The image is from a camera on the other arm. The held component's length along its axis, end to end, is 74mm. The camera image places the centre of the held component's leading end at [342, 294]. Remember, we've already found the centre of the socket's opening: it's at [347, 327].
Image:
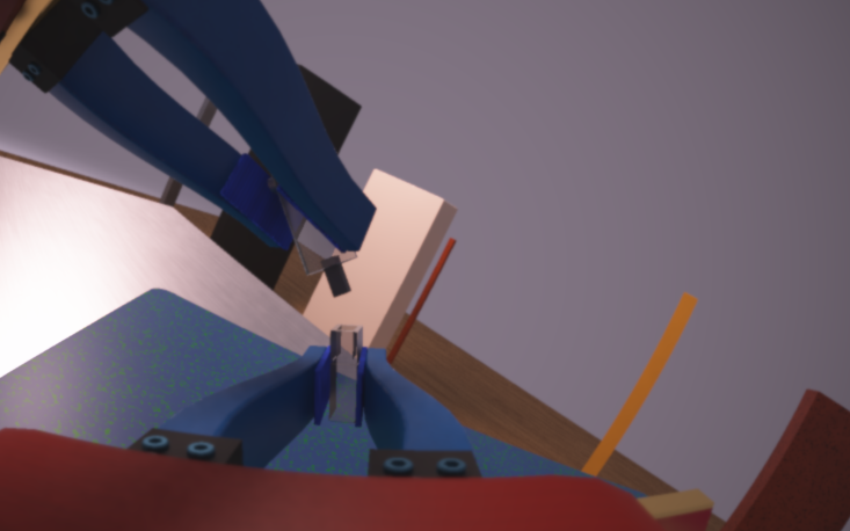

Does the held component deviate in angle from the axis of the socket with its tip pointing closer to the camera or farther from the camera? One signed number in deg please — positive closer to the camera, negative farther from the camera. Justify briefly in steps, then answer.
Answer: If it were straight, the held component would be seen about 82° from end-on
It's seen about 88° from end-on
Its rear end leans 88 - 82 = 6° farther from the camera, so its tip points closer to the camera
Answer: 6

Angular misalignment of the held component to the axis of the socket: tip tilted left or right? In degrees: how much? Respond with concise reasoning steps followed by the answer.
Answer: Tip at [342, 294]
20 mm back along its center line: [323, 240]
If it were straight, that would be at [343, 236]
The difference has a component of 20.7 px left
At about 2.88 px/mm, that's 20.7 / 2.88 = 7.2 mm
Its rear end leans asin(7.2 / 20) = 21° that way, so its tip points right
Answer: 21° right

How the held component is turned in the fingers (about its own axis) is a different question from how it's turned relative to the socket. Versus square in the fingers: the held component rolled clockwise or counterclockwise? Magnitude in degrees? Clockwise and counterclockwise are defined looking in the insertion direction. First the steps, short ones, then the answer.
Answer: Across its tip, its midline runs from [335, 296] to [349, 291]
Square in the fingers, that would run from [337, 296] to [348, 292]
So it's rolled about 32° counterclockwise
Answer: 32° counterclockwise

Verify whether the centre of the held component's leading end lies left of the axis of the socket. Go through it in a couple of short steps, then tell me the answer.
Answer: Tip at [342, 294], socket at [347, 327]
Gap along the axis ≈ 12.2 mm
Pushed straight in, it lands at [342, 328]
Its miss has a component of 5.0 px left
Scale that way ≈ 2.83 px/mm
Offset = 5.0 / 2.83 = 1.8 mm
Answer: yes

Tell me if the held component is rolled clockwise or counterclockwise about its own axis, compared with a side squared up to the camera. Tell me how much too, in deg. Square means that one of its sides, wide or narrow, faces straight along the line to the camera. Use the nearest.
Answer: 11° clockwise

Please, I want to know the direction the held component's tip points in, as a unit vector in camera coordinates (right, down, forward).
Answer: [0.34, 0.94, -0.04]
